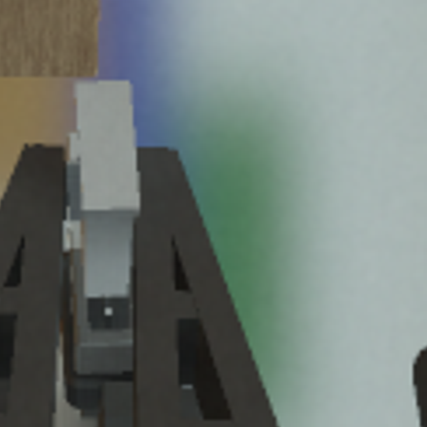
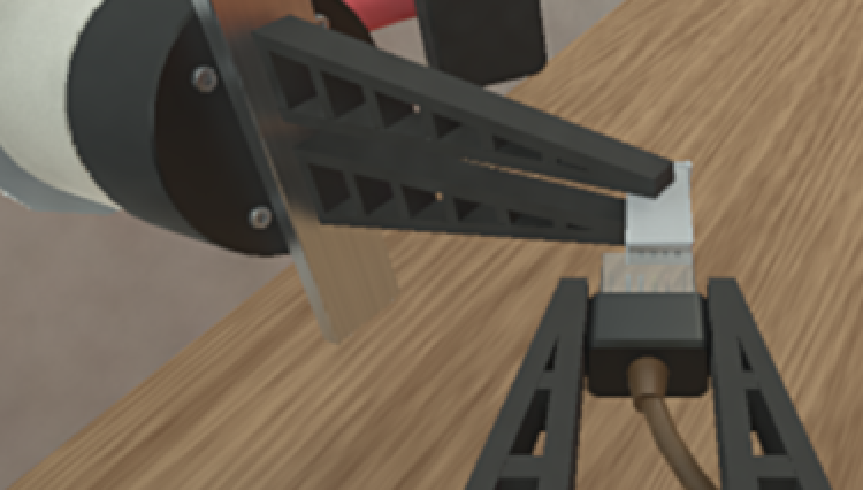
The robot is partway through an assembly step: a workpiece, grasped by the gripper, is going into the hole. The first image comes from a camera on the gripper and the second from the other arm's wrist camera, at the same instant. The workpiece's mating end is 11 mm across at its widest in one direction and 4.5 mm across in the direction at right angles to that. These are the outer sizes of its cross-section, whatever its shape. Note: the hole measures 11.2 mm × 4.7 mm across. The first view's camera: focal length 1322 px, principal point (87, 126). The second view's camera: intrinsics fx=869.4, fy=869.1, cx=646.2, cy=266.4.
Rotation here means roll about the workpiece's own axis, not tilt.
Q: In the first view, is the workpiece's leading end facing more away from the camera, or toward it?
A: Away
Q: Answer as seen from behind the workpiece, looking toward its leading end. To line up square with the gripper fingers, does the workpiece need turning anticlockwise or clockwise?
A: Clockwise
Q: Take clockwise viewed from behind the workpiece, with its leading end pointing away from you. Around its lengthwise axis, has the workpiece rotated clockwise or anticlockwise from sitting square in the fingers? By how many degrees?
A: Anticlockwise, 5 degrees
